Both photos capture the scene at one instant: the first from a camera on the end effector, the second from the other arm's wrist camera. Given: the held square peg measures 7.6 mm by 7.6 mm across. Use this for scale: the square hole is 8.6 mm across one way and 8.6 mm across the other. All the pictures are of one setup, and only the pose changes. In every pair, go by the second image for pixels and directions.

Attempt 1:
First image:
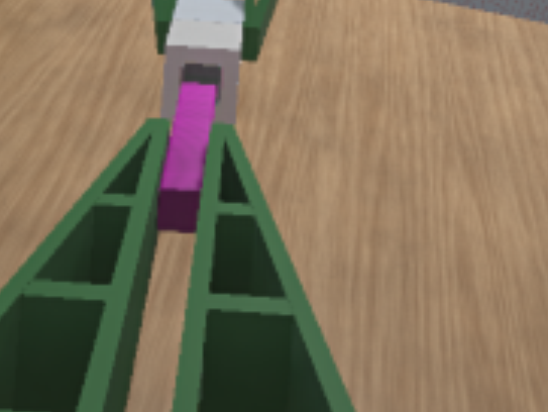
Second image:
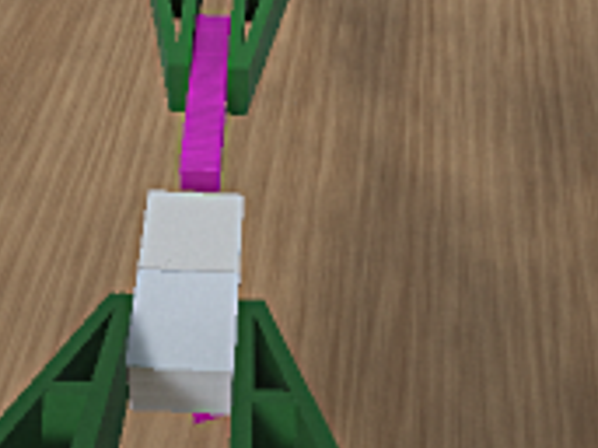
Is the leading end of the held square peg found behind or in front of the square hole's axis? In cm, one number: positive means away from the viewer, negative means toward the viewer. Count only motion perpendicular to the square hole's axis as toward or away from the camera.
0.00

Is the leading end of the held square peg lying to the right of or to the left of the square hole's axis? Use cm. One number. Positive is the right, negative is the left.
0.00

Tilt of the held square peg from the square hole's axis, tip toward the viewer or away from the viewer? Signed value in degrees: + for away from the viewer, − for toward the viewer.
0

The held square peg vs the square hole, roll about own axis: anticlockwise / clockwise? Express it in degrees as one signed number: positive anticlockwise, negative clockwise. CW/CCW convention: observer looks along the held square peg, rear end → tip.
0

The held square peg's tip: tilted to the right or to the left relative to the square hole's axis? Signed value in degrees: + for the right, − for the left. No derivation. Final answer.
0
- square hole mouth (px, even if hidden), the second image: (196, 218)
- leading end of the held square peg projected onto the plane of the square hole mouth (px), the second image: (196, 218)

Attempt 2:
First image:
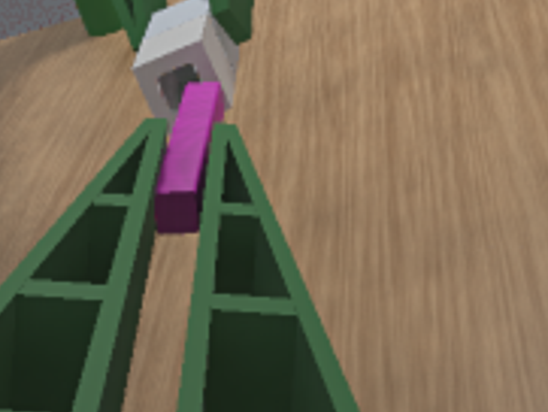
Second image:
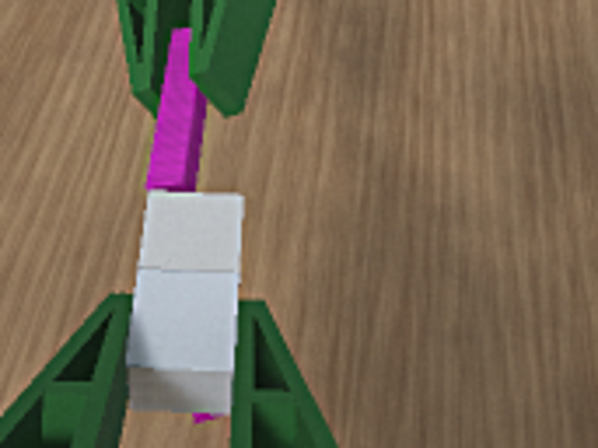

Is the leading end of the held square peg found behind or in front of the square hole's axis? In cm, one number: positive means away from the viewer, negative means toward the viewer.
+0.23

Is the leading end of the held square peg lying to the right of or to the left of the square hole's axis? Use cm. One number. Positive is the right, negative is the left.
-0.52

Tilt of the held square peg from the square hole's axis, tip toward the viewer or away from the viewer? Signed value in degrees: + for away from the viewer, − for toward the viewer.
0

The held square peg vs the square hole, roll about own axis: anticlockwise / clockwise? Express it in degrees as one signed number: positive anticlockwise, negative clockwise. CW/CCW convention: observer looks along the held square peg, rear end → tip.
-18

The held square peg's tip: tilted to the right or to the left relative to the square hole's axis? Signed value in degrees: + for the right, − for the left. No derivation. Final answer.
-2
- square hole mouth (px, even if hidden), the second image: (196, 218)
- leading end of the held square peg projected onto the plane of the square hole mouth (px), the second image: (166, 222)

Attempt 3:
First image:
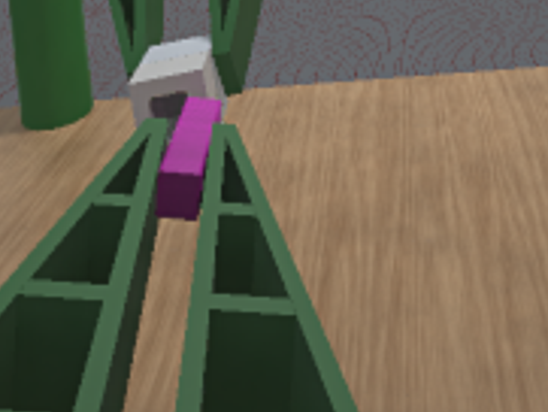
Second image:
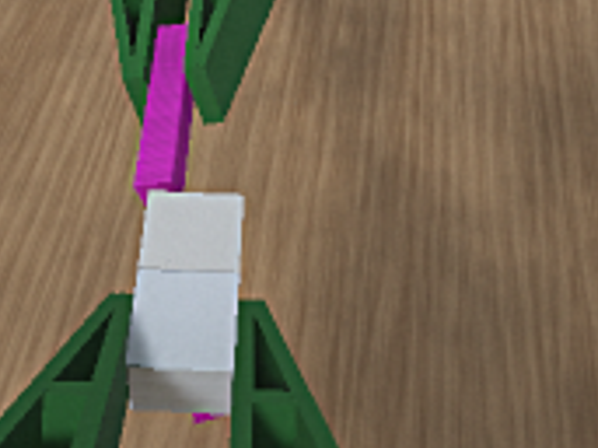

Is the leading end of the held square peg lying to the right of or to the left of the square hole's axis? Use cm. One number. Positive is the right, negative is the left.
-0.73

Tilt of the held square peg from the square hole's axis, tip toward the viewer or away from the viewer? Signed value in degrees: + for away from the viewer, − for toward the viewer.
0

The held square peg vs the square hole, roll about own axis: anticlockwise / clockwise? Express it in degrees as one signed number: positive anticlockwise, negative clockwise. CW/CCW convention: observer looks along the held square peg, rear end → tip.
-16

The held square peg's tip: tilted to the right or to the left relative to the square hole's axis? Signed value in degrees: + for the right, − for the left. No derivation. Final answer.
0
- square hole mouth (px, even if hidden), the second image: (196, 218)
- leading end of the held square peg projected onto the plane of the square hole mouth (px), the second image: (155, 216)

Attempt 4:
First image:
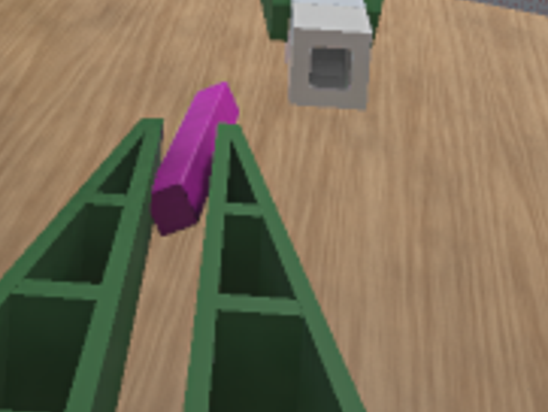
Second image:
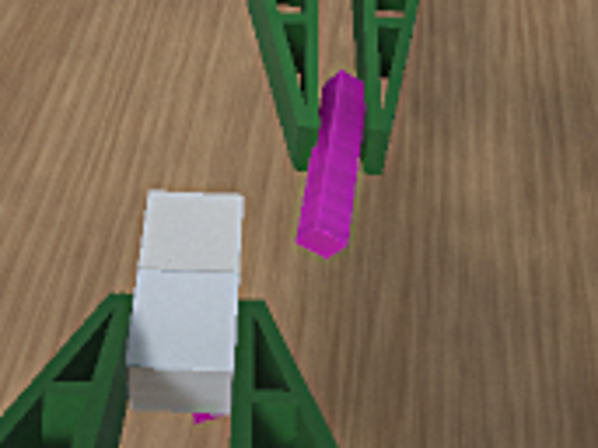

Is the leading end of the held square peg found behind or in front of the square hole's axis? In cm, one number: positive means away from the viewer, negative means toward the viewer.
+0.90

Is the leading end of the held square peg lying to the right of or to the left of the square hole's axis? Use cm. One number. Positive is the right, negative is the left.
+2.32

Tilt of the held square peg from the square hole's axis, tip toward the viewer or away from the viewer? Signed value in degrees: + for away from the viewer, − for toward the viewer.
-1

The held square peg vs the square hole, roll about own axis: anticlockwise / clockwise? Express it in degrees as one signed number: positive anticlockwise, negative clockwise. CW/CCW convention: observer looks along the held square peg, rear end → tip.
+29

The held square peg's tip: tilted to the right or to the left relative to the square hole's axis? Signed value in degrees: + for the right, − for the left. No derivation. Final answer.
-9
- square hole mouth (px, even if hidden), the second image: (196, 218)
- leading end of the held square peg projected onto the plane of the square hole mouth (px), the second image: (321, 248)

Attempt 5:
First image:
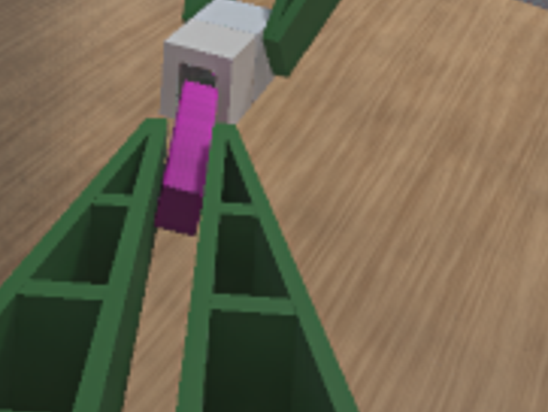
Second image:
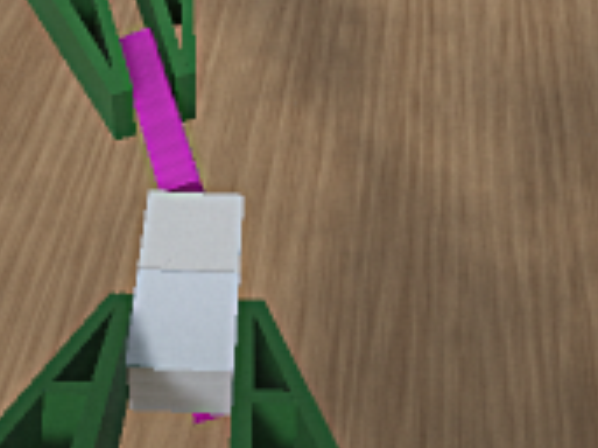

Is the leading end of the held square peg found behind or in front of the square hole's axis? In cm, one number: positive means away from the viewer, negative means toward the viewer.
+0.05

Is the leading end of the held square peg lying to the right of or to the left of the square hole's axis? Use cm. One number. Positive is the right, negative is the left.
-0.27

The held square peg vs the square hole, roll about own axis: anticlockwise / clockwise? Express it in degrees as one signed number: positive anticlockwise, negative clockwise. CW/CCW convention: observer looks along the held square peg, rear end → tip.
-10

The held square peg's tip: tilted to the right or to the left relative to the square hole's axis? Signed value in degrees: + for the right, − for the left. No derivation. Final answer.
+21
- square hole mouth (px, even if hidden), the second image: (196, 218)
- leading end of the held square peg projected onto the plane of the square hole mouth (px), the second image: (181, 218)

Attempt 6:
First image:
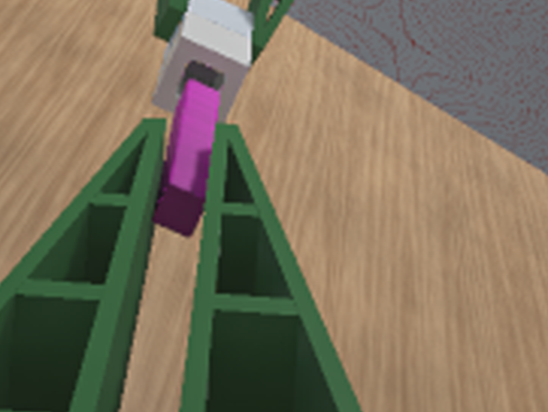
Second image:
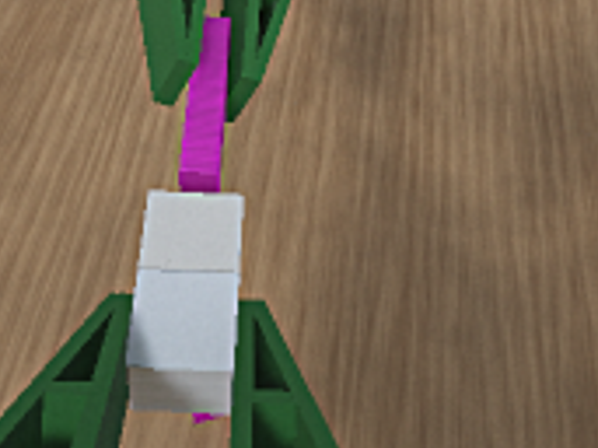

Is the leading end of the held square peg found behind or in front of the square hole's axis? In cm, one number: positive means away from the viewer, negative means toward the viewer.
0.00

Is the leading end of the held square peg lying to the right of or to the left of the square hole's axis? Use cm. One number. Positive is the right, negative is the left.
0.00

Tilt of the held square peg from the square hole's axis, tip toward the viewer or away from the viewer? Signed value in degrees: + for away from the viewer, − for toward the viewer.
0

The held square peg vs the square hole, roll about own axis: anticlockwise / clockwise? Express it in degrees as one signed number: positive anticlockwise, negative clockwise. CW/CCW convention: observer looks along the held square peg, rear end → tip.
0

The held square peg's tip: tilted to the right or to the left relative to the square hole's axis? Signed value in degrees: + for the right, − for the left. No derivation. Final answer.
0
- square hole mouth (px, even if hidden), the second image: (196, 218)
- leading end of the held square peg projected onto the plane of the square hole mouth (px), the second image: (196, 218)
